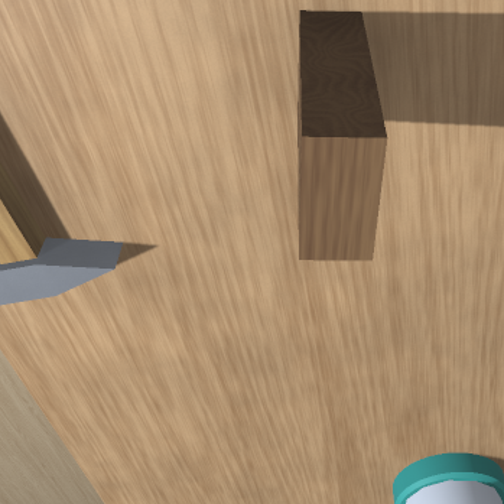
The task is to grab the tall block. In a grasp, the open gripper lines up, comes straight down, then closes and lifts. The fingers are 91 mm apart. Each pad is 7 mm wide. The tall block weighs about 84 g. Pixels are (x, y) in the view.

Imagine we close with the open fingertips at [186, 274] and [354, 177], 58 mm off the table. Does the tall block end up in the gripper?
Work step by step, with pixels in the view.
Way in: a finger hits the tall block at [368, 237].
Answer: No
